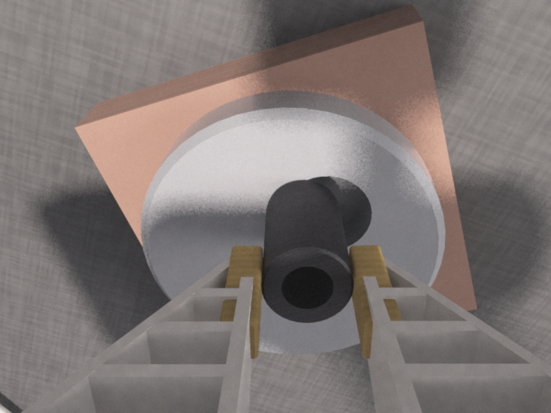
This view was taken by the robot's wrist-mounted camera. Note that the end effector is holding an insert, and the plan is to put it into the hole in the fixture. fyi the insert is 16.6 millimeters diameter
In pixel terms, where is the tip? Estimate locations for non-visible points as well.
(302, 213)
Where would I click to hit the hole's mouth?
(326, 215)
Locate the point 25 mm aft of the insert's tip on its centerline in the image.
(306, 278)
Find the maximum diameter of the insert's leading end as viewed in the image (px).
74 px
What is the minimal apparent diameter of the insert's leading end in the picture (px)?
64 px
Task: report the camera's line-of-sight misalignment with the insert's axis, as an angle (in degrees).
28.4 degrees
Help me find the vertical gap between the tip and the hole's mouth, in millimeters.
1.0 mm
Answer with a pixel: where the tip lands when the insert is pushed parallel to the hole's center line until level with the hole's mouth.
(303, 210)
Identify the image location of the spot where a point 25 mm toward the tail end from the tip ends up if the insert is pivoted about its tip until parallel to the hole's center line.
(299, 287)
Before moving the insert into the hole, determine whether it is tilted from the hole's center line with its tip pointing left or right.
left
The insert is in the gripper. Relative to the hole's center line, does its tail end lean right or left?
right
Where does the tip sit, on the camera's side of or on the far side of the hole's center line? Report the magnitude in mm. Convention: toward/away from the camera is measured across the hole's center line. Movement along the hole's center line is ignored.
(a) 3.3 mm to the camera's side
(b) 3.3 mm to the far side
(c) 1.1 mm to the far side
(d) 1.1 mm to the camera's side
d
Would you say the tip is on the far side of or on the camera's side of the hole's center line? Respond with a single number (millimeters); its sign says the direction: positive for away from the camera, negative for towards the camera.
-1.1
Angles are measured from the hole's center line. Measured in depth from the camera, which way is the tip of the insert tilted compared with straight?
Away from the camera
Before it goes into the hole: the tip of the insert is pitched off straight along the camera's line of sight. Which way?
Away from the lens
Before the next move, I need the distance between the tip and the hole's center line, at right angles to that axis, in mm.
5.4 mm
